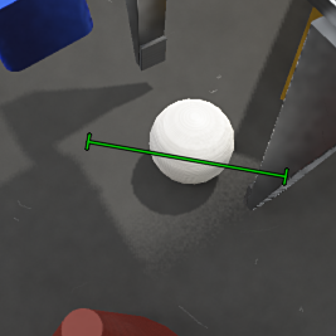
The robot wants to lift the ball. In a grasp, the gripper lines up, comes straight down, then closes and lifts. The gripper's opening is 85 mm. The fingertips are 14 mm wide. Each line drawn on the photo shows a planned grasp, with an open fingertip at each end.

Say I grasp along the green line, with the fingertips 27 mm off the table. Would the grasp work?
No.
